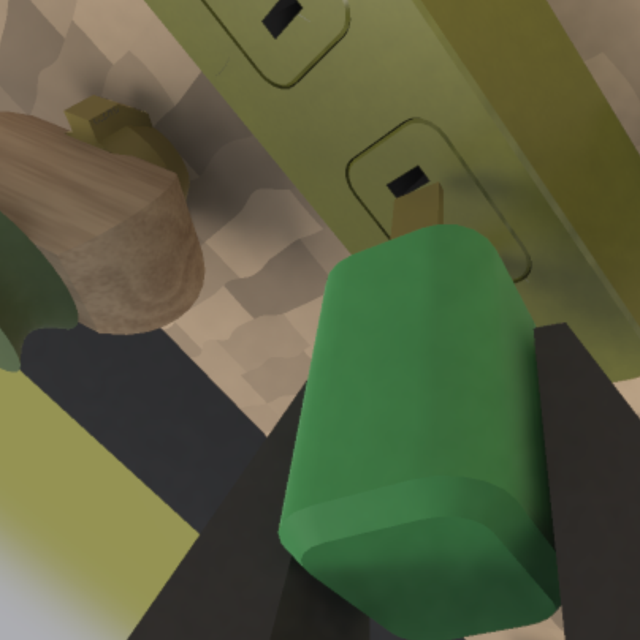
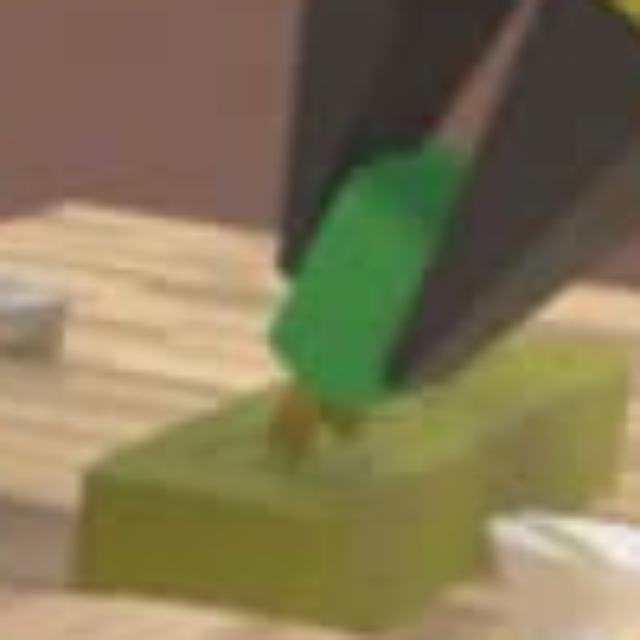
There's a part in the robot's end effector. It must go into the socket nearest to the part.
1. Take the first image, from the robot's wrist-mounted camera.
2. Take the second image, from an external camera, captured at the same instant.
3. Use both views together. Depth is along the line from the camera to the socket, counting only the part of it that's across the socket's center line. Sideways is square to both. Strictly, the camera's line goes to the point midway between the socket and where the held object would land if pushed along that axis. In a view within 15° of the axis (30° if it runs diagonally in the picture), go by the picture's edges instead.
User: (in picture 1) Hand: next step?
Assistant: Swing the part's back end 23 deg left and 19 deg away from the camera, pivoting on its tip. Turn it 17 deg counterclockwise, as seen from its back end. Move the part 1.4 mm left and 2.8 mm away from the camera. Then slide it straight in.
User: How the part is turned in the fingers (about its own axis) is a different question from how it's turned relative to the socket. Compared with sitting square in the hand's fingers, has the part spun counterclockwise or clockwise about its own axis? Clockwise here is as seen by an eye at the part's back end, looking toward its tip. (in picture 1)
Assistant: Counterclockwise
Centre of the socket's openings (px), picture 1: (435, 220)
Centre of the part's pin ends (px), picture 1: (440, 230)
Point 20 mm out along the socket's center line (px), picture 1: (352, 308)
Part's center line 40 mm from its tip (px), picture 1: (437, 492)
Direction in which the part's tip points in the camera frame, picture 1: [-0.01, -0.71, 0.70]
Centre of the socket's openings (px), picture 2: (284, 458)
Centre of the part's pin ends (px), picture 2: (306, 441)
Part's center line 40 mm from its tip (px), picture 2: (418, 236)
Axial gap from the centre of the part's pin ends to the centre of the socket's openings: 3.3 mm
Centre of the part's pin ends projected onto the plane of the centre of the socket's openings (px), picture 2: (303, 463)
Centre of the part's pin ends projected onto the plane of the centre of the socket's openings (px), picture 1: (452, 216)
